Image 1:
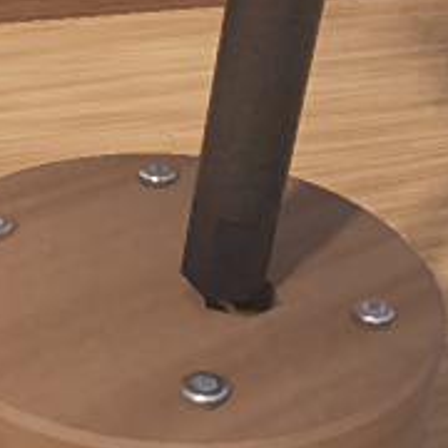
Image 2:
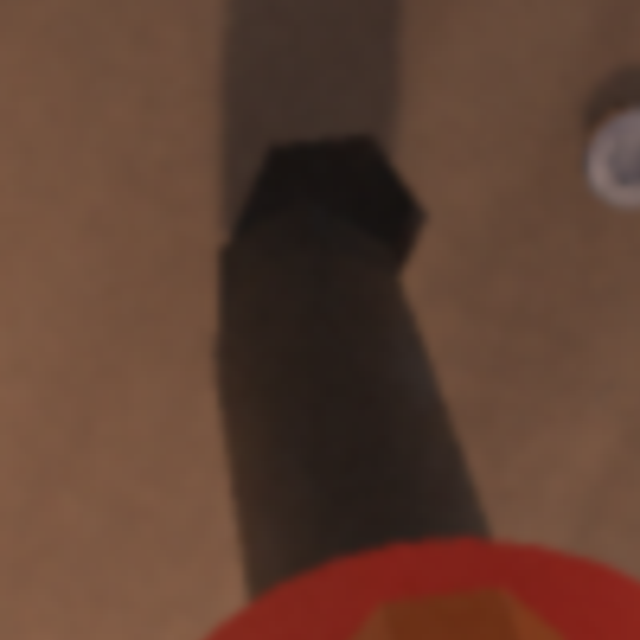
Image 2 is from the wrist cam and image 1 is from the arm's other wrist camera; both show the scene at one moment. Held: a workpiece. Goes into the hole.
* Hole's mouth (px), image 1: [240, 294]
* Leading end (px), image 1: [222, 280]
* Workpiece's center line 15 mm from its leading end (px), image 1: [246, 153]
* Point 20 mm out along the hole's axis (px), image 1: [259, 117]
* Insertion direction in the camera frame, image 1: [-0.11, 0.88, 0.46]
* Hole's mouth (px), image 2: [328, 227]
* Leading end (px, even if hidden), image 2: [301, 293]
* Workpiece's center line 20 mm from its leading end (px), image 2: [334, 425]
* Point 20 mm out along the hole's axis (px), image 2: [318, 326]
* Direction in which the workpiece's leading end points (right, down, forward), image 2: [0.00, -0.45, 0.89]
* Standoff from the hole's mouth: 3 mm
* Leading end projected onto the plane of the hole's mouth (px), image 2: [303, 281]
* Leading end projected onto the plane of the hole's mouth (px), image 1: [220, 302]
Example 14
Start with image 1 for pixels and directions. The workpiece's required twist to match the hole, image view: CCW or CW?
CW
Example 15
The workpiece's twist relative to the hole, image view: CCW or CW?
CCW
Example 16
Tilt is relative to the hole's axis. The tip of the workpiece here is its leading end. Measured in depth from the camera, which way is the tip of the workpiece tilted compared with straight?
Away from the camera
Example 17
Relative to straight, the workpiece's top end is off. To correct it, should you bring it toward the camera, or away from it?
away
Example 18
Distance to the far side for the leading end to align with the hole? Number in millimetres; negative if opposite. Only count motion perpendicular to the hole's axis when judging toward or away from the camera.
2
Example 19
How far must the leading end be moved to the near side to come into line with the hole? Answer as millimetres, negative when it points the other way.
-2
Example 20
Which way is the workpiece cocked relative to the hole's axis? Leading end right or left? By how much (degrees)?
3.9 deg left
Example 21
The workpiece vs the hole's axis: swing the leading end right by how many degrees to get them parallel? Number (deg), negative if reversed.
3.9
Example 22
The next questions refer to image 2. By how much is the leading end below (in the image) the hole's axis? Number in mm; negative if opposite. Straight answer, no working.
2
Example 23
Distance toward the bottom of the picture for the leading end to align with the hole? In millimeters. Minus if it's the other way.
-2
